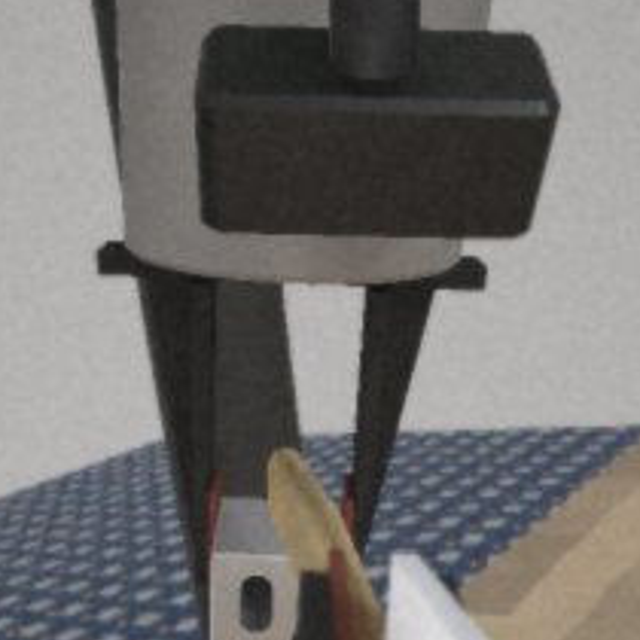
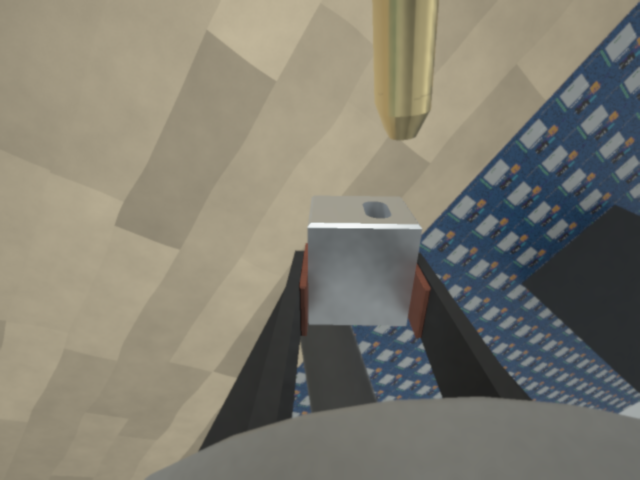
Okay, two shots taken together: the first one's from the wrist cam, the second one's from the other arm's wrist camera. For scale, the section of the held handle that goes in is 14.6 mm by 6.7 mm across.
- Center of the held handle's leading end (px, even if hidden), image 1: (282, 479)
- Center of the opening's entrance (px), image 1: (256, 604)
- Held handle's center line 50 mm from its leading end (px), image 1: (321, 553)
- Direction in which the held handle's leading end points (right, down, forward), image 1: [-0.11, -0.28, 0.95]
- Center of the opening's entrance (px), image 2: (376, 209)
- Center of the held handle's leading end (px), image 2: (399, 132)
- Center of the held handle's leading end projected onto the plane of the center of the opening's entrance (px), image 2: (382, 286)
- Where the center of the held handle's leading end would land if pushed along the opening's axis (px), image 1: (284, 434)

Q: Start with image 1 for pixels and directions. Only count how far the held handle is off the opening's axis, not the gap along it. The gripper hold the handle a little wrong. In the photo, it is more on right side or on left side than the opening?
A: Right side

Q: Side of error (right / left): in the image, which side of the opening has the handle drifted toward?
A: Right

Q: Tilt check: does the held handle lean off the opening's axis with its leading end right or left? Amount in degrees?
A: Left, 7.0°

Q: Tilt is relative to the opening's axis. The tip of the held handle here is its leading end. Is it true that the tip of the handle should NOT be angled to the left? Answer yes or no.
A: yes

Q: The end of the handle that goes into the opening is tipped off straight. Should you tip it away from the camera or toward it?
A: toward

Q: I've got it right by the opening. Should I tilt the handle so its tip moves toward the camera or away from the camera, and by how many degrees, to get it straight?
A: Tip toward the camera, 8.3°

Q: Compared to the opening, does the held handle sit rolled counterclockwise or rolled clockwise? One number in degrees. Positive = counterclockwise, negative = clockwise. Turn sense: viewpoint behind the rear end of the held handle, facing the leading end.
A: -0.2

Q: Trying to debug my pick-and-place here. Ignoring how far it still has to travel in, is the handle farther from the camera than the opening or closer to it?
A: Closer

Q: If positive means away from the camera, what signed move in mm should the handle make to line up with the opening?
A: +44.5 mm
